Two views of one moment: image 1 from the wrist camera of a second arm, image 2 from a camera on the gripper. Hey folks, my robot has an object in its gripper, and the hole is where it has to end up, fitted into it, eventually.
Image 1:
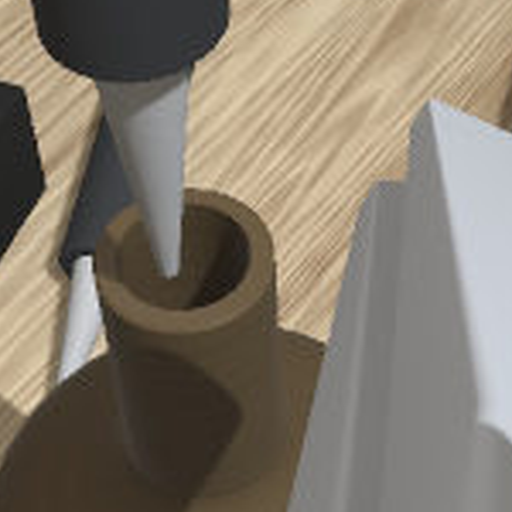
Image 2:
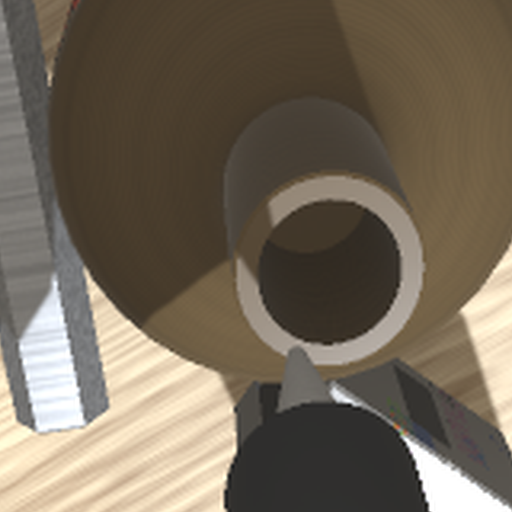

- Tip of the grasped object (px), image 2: (296, 355)
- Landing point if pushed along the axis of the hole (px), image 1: (174, 309)
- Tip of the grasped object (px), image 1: (169, 269)
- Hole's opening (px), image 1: (183, 255)
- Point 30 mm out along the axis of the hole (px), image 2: (357, 380)
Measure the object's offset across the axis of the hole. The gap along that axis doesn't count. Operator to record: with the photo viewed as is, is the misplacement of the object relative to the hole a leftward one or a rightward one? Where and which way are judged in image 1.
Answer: Leftward
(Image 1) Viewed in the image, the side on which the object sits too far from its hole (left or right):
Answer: Left
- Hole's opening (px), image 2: (329, 273)
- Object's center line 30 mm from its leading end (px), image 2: (319, 478)
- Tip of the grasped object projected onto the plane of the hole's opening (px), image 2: (292, 334)
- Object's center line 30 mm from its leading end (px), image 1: (137, 45)
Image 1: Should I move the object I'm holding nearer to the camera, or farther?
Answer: I should move it farther.
